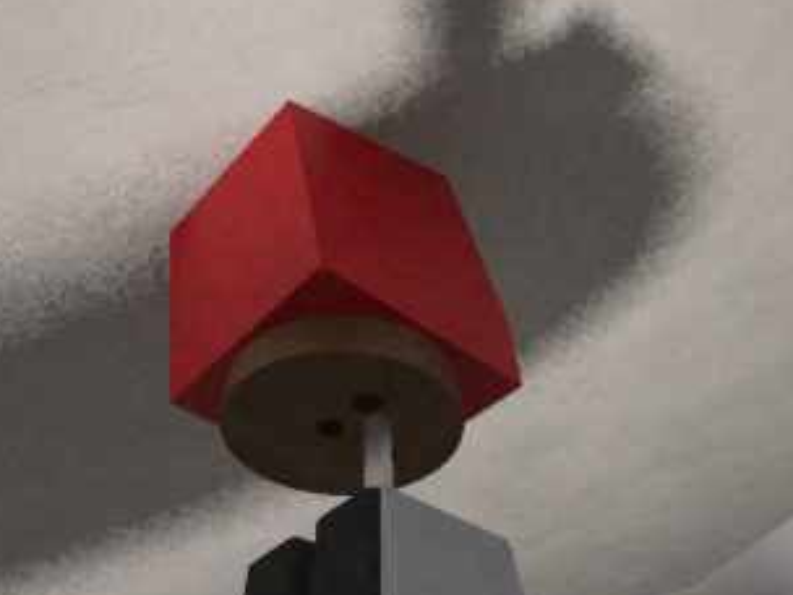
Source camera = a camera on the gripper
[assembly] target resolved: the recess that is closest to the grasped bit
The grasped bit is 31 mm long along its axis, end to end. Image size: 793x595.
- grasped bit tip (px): [377, 419]
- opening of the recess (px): [367, 404]
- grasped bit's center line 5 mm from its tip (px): [377, 454]
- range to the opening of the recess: 9.5 cm
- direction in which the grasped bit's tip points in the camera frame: [0.00, -0.54, 0.84]
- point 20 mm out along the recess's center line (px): [365, 564]
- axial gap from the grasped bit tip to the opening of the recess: 1.5 mm
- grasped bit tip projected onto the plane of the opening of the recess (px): [377, 409]
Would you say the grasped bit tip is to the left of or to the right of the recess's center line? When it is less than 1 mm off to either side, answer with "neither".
right
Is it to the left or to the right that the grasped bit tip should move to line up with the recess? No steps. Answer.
left
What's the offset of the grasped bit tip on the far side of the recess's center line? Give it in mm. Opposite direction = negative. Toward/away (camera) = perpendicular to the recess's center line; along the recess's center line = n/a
1.1
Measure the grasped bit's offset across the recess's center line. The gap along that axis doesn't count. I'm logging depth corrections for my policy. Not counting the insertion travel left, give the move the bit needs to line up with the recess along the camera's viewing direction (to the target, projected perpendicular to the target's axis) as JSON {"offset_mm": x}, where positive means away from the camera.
{"offset_mm": -1.1}
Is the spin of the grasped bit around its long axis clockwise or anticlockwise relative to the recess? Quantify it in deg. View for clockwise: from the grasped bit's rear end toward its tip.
Hard to tell from this view: probably between 29° clockwise and 6° anticlockwise. I'd look again from closer, or from another side.
